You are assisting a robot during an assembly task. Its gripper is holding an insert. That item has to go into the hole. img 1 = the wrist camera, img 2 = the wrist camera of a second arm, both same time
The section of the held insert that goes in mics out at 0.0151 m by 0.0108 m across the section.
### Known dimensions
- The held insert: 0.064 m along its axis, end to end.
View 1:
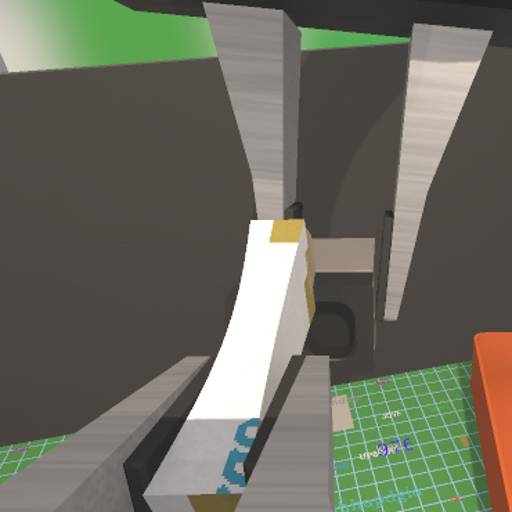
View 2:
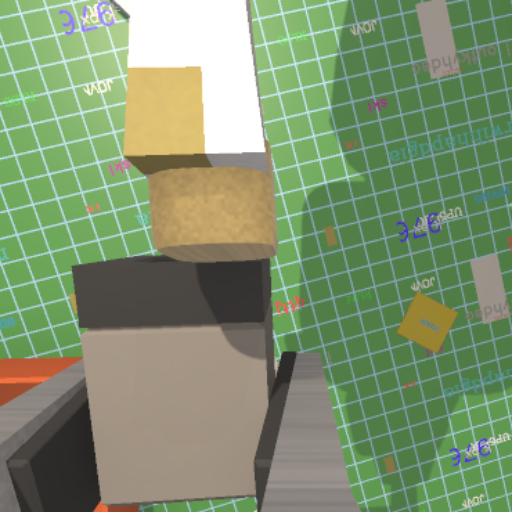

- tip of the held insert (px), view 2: (222, 253)
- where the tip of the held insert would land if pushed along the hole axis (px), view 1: (290, 250)
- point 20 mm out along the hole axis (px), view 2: (178, 103)
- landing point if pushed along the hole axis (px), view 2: (222, 267)
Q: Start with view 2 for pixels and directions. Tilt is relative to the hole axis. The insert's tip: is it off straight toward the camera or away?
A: Toward, by 9°.
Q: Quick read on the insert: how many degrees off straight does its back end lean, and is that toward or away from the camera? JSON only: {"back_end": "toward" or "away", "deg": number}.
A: {"back_end": "away", "deg": 9}
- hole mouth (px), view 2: (190, 257)
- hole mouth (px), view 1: (329, 332)
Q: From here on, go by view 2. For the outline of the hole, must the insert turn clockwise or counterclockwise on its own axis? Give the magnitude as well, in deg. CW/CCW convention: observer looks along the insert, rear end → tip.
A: 0°
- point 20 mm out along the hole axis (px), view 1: (319, 383)
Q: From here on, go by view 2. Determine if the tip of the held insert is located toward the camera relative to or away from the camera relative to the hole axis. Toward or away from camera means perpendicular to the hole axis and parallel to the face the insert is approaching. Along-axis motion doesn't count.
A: toward
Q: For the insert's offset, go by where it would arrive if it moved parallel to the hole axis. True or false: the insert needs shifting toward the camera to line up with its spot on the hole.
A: False
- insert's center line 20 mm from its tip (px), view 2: (207, 43)
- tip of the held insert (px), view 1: (289, 252)
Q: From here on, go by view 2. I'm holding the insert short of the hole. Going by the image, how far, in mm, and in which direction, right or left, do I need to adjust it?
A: 3.6 mm, left
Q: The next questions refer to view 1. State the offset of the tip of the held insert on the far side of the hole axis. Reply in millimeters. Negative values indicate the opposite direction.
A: -17.6
